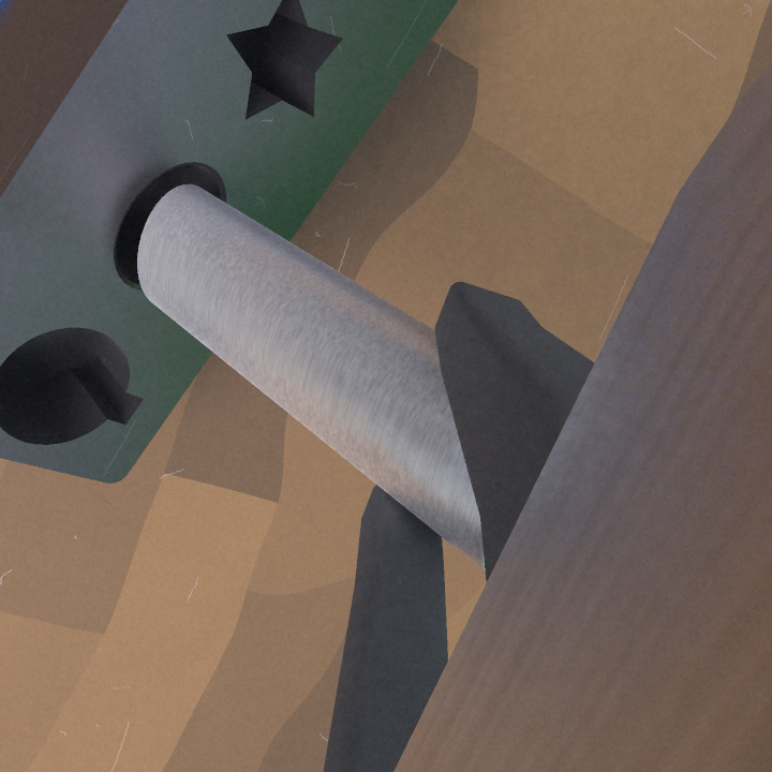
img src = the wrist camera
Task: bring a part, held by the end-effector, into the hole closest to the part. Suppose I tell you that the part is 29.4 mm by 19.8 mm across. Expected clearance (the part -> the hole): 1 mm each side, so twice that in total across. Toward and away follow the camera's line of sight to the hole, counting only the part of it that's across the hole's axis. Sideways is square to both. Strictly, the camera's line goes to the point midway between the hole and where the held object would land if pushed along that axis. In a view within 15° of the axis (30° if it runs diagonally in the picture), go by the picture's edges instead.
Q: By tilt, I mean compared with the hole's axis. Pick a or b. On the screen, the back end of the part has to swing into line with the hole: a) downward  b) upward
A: a
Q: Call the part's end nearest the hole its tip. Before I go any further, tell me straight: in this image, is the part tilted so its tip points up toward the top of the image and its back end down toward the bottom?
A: No
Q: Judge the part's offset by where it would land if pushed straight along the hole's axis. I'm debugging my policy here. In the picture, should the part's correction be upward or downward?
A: Upward
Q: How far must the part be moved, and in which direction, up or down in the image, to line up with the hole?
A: 2.3 mm up
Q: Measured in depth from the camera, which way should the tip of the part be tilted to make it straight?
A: Away from the camera
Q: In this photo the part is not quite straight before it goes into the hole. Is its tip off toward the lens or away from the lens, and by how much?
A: Toward the lens, 2°
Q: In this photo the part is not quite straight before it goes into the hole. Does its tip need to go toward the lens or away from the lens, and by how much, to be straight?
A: Away from the lens, 2°
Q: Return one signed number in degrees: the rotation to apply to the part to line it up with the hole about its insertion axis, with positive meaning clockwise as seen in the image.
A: 25
